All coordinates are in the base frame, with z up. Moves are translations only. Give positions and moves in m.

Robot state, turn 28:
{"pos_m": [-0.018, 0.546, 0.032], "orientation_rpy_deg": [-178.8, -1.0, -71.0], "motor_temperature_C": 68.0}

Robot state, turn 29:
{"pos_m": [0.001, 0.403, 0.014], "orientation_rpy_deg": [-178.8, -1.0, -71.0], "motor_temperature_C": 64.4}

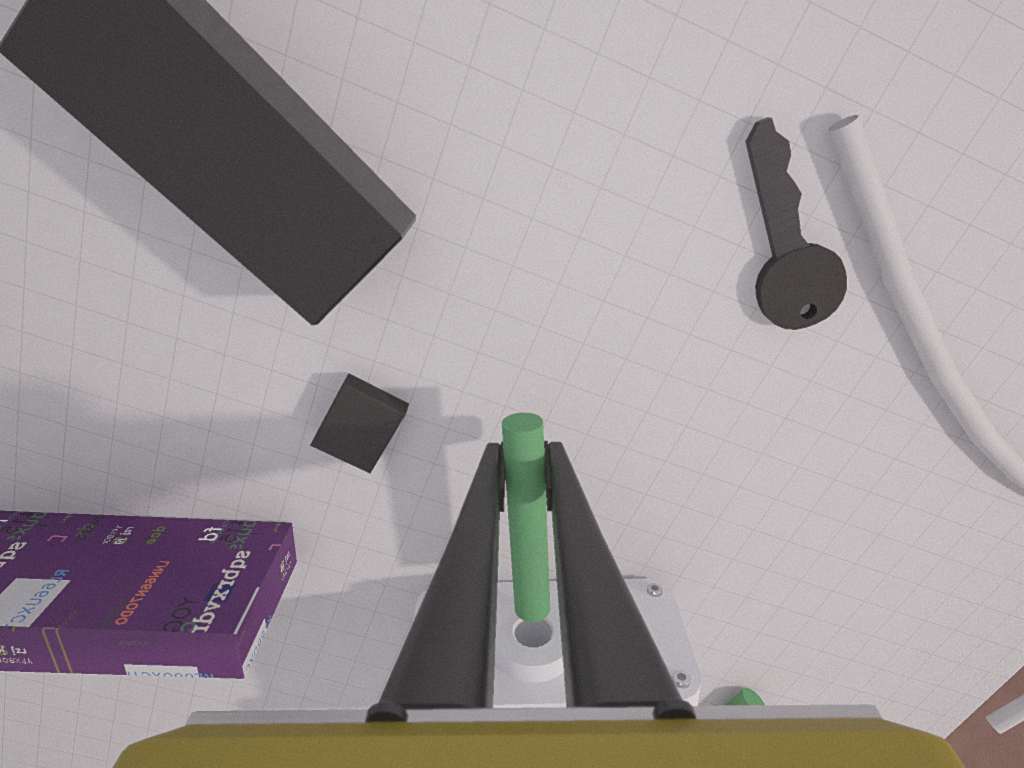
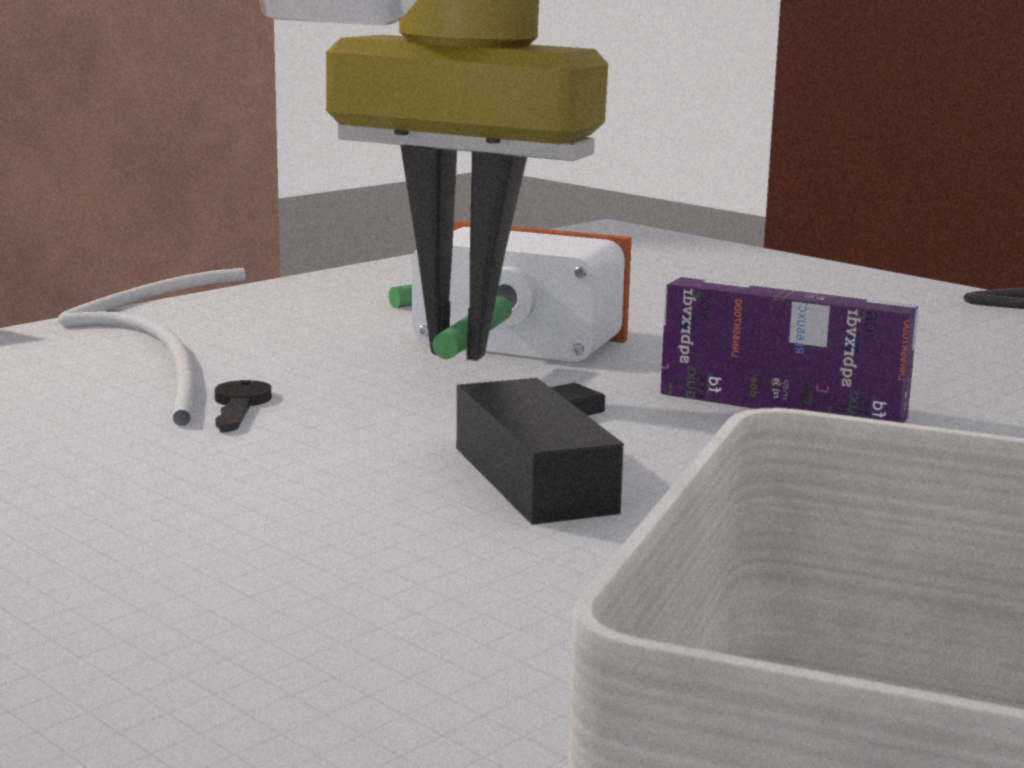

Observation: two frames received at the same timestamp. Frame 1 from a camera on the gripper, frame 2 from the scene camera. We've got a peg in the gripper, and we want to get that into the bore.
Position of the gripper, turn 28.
[-0.018, 0.546, 0.032]
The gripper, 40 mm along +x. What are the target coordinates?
[0.041, 0.403, 0.014]
